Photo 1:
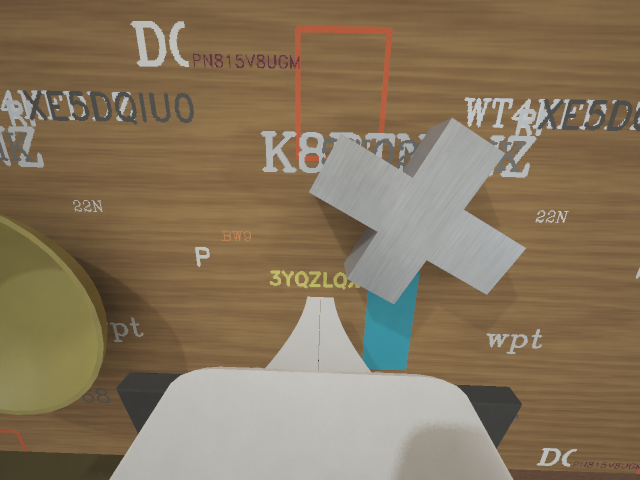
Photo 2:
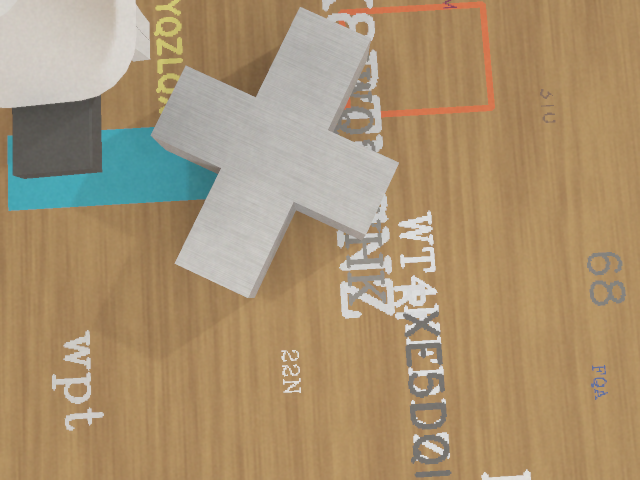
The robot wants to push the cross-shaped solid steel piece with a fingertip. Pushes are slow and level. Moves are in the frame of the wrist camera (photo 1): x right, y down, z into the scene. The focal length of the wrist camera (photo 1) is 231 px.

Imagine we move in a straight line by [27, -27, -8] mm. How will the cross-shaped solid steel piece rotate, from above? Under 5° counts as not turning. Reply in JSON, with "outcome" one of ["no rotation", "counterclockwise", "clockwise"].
{"outcome": "no rotation"}
